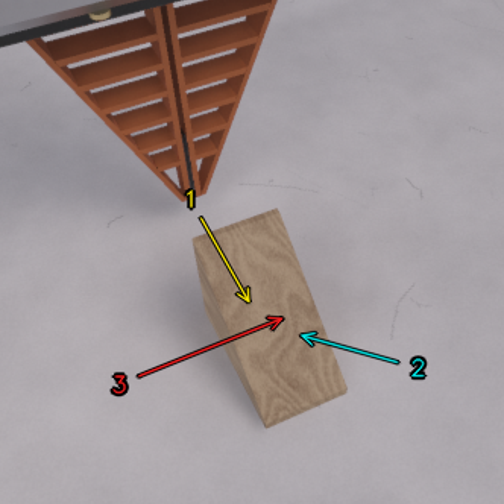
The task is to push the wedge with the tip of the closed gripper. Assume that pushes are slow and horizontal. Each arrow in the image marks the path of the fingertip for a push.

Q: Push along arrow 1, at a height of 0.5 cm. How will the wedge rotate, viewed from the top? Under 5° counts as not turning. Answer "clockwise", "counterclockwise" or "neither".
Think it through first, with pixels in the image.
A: The push goes from (200, 217) to (248, 301).
In the image, it goes mostly down.
The center of mass is at (262, 312). Projected to the push's height, it's at (263, 326).
The push's line passes through the center of mass.
Pushing down, through the center of mass, slides it with almost no turn.
Answer: neither
